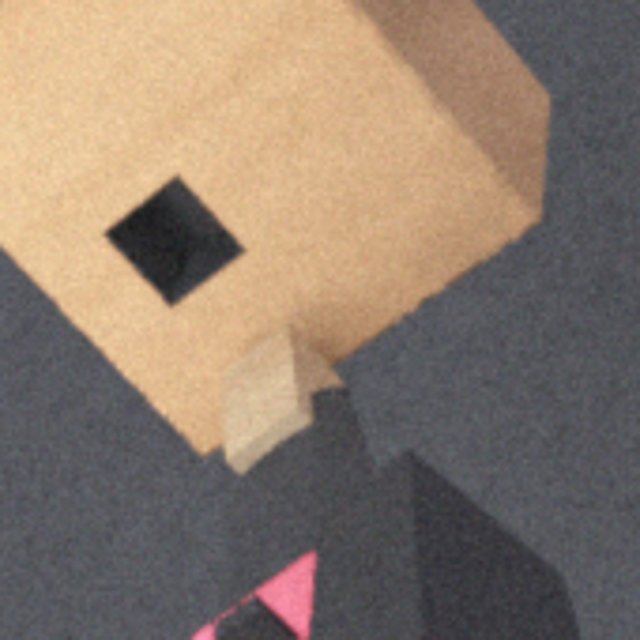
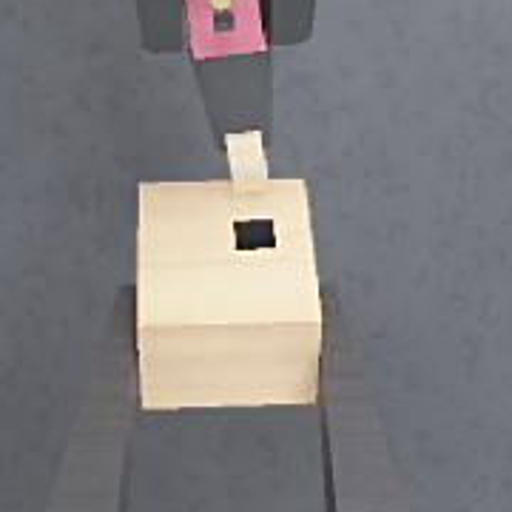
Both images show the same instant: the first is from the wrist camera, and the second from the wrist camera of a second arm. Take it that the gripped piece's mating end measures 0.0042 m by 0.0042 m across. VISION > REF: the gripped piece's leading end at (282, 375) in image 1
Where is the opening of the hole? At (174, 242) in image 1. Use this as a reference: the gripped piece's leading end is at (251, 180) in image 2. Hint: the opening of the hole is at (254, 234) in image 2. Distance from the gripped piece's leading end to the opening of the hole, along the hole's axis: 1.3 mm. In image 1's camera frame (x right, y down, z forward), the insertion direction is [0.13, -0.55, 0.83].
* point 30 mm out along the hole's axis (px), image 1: (41, 586)
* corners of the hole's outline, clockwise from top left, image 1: (105, 234), (177, 178), (243, 250), (171, 304)
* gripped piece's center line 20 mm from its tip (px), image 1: (303, 602)
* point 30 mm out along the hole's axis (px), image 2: (259, 45)
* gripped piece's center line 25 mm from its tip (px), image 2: (225, 16)
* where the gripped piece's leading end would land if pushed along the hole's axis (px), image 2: (250, 187)
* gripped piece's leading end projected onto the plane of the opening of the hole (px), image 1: (285, 363)
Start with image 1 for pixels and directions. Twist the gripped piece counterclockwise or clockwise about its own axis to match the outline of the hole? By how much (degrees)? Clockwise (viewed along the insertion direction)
counterclockwise, 1.5 degrees
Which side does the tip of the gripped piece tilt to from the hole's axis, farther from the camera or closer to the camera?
farther
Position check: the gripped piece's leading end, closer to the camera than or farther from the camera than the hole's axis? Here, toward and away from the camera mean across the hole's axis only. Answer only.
farther
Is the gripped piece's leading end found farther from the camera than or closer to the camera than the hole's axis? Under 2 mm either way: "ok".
farther
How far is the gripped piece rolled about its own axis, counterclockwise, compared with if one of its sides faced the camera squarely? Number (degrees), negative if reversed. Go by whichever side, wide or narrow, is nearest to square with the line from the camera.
34.9
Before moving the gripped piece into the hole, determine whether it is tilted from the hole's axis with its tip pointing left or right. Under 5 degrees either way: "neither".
left
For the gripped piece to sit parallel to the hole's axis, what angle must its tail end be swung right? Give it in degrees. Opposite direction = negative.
-9.2
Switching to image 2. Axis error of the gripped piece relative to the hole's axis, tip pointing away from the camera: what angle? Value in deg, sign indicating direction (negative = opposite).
-5.5
